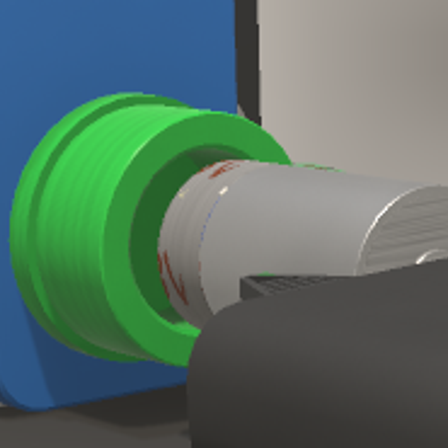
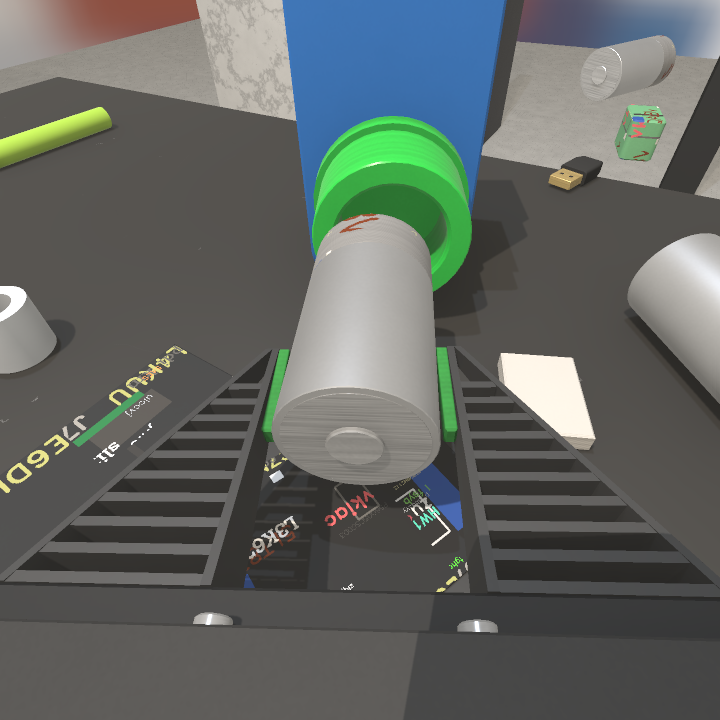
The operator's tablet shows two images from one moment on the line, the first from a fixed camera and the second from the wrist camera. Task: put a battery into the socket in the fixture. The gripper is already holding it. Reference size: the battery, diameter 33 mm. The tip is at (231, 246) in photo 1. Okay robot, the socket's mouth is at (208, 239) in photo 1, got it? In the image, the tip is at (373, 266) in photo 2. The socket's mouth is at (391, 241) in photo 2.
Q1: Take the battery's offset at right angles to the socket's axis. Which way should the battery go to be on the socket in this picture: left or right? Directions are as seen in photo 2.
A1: right

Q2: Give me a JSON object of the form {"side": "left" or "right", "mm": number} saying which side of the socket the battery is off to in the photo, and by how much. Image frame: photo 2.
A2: {"side": "left", "mm": 5.2}

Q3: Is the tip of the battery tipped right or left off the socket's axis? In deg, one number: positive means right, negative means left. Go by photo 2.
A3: 2

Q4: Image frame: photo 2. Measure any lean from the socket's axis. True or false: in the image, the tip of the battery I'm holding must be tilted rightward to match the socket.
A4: False

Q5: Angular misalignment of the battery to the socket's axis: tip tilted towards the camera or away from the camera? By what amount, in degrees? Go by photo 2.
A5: Away, 1°

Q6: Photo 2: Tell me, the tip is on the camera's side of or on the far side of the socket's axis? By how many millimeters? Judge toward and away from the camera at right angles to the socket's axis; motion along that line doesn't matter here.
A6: Camera's side, 0.8 mm

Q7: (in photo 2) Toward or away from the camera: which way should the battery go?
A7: Away from the camera

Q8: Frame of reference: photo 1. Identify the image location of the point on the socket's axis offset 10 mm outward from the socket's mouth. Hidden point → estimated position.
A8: (239, 245)

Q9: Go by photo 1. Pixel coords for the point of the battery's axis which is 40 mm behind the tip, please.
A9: (358, 269)

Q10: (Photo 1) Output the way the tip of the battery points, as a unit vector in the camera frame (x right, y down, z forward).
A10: [-0.62, 0.02, 0.79]

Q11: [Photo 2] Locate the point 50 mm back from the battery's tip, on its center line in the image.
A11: (359, 399)

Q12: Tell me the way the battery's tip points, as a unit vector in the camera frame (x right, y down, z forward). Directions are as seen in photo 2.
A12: [0.08, -0.71, 0.70]

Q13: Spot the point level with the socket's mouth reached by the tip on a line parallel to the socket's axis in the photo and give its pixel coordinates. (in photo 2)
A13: (374, 239)

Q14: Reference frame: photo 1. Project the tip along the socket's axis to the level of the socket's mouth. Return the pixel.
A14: (186, 239)
